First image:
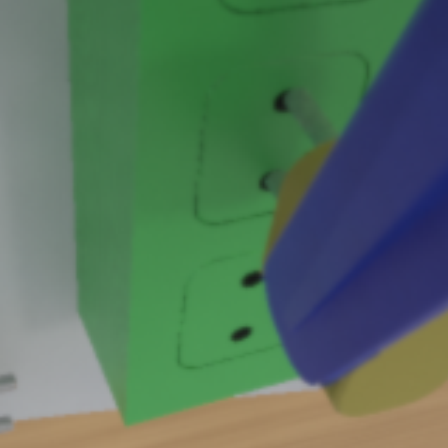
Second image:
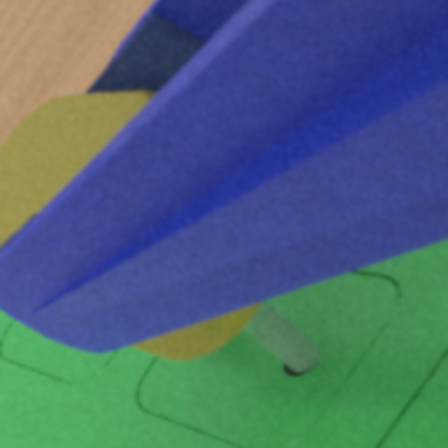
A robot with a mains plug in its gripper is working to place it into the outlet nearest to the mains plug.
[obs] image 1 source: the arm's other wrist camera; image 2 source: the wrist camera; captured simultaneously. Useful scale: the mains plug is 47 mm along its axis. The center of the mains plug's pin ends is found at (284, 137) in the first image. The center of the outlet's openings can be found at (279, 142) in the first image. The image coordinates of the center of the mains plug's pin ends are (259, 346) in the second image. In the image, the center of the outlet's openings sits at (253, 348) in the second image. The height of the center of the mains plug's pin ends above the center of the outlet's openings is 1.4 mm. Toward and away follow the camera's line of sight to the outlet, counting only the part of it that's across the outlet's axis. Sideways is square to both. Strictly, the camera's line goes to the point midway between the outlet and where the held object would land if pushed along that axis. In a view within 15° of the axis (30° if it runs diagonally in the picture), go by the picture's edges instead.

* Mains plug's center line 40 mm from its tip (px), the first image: (397, 315)

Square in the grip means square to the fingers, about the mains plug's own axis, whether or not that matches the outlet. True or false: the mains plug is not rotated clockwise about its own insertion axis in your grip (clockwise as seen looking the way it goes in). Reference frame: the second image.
False

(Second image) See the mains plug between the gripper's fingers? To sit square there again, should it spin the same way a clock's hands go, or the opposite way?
It should spin the opposite way to a clock's hands, by 9°.
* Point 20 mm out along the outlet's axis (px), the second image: (170, 278)
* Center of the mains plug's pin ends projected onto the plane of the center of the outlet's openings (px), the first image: (281, 132)
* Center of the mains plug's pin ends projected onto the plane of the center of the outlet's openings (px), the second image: (264, 351)
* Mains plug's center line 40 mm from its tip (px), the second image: (81, 194)

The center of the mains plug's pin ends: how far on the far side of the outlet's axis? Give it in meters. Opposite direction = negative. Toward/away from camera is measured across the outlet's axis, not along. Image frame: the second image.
-0.0022

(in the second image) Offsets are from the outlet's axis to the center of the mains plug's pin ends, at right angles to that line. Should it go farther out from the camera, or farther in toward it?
Farther out from the camera, 2.2 mm.

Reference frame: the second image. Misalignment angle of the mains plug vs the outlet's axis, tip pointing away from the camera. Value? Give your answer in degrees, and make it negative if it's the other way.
0

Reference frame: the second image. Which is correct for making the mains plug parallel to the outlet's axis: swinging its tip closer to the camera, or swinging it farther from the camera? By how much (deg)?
0°
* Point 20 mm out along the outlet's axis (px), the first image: (332, 223)

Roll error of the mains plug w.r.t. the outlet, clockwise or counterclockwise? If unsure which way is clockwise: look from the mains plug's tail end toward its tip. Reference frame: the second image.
Clockwise

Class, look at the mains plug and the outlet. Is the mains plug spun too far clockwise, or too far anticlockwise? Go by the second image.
clockwise
